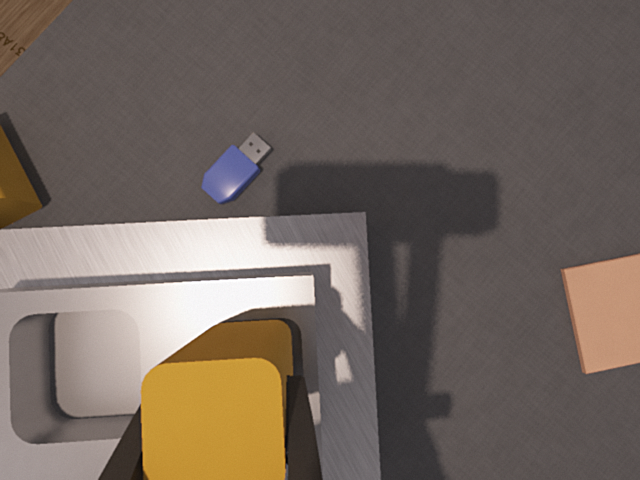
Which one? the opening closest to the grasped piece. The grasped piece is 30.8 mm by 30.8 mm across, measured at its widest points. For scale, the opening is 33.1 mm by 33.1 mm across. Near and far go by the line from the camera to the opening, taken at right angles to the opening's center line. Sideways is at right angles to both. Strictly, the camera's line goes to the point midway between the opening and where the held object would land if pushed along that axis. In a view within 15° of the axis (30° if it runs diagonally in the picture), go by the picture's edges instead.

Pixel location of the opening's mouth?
(257, 364)
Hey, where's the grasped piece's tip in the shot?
(249, 365)
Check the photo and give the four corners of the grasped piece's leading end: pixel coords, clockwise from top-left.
(203, 324), (290, 318), (294, 406), (207, 412)
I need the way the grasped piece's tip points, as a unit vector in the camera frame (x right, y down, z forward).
[-0.03, 0.04, 1.00]
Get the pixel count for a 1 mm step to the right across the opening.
2.7
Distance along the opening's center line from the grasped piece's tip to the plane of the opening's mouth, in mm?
4.3 mm
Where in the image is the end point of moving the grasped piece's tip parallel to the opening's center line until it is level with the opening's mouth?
(251, 361)
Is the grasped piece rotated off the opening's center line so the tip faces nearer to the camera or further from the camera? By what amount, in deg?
0°
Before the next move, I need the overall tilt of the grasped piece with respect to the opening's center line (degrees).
0°
